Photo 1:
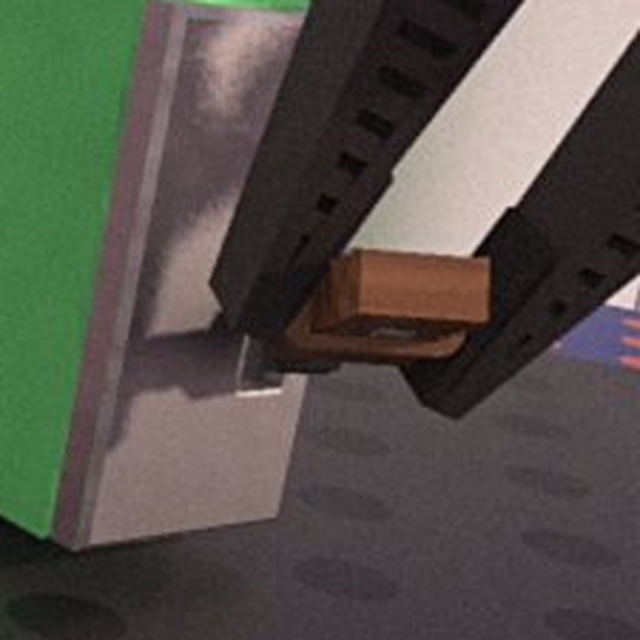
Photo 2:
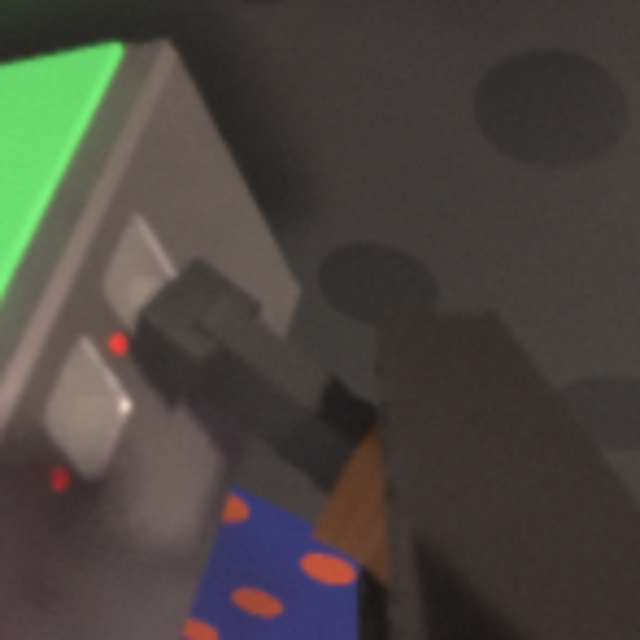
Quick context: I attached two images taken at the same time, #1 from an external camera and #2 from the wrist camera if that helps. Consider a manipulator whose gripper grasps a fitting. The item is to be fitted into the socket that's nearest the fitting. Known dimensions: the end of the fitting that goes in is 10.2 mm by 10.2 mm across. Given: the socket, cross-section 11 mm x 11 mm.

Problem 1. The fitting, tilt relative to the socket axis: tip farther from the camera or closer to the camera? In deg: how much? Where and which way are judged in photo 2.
closer, 9°
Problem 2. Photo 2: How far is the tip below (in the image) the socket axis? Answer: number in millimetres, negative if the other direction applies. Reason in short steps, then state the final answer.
Tip at [163, 307], socket at [142, 284]
Gap along the axis ≈ 4.3 mm
Pushed straight in, it lands at [129, 309]
Its miss has a component of 24.2 px down in the image
Scale that way ≈ 9.03 px/mm
Offset = 24.2 / 9.03 = 2.7 mm
Answer: +2.7
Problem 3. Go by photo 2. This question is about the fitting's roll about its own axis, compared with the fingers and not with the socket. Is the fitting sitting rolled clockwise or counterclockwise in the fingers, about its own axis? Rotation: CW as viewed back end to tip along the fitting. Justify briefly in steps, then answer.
Across its tip, its midline runs from [133, 334] to [191, 280]
Square in the fingers, that would run from [135, 328] to [189, 287]
So it's rolled about 14° counterclockwise
Answer: counterclockwise
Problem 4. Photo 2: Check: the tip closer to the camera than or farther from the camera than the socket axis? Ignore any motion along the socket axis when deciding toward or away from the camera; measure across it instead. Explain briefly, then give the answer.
Photo 2: tip at [163, 307], socket at [142, 284]
Photo 1: tip at [294, 340], socket at [267, 357]
Let g be the gap along the axis, d the offset away from photo 2's camera, and s the offset downward in photo 2
s ≈ 2.7 mm
In photo 2 it looks 2.0 mm out along the axis: 0.85 g + 0.53 d - 0.01 s = 2.0
In photo 1 it looks -4.0 mm across the axis (down is positive): 0.89 d - 0.45 s = -4.0
Solving: g = 4.3 mm, d = -3.1 mm
Answer: closer
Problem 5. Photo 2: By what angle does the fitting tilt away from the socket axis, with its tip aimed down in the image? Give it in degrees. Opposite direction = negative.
-40
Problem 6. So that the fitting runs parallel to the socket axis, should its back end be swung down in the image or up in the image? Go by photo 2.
up
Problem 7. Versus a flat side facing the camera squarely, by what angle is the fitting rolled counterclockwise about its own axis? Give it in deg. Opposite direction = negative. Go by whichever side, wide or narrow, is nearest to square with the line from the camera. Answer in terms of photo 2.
-30
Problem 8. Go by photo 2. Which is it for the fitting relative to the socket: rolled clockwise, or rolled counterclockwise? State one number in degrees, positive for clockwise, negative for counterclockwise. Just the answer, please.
+3
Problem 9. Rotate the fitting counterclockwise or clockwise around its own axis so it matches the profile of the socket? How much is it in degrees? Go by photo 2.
counterclockwise, 3°
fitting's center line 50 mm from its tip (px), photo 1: [396, 297]
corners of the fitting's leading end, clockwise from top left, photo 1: [264, 306], [327, 311], [323, 374], [261, 370]
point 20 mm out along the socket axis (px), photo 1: [365, 399]
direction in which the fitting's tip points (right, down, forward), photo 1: [-0.14, 0.03, 0.99]
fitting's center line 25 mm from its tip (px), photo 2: [345, 448]
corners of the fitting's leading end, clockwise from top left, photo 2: [138, 309], [197, 255], [185, 304], [129, 357]
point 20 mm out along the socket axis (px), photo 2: [305, 269]
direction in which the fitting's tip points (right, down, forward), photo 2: [-0.76, -0.61, 0.22]
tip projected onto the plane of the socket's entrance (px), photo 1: [273, 332]
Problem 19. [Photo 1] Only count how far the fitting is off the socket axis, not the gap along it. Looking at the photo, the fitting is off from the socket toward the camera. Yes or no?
Yes
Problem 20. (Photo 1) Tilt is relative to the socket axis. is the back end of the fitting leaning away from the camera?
no
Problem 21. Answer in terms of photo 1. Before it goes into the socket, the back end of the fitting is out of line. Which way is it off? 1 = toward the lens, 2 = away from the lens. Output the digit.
1
